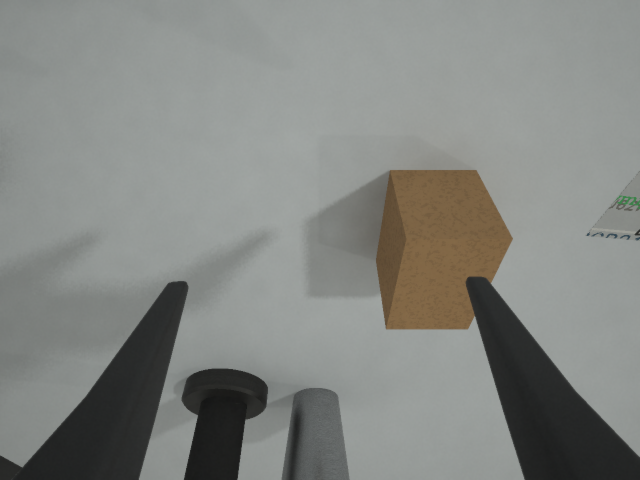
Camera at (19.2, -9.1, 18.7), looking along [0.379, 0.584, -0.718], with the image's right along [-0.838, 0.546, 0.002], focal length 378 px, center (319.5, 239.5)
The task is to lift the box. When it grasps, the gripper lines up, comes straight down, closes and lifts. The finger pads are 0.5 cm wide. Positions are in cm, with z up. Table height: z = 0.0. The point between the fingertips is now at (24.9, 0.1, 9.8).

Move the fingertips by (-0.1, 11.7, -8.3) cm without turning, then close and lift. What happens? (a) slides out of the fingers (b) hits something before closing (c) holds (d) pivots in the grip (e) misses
c

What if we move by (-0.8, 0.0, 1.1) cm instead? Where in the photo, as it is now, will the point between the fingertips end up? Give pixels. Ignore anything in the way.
(346, 299)

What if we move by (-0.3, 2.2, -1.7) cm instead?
(358, 276)

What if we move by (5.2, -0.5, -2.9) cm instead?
(225, 267)

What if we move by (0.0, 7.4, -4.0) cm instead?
(396, 298)

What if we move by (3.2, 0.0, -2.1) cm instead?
(263, 270)

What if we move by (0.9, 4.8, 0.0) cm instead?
(367, 347)

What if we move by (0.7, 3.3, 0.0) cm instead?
(353, 330)

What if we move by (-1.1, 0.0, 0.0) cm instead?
(353, 271)
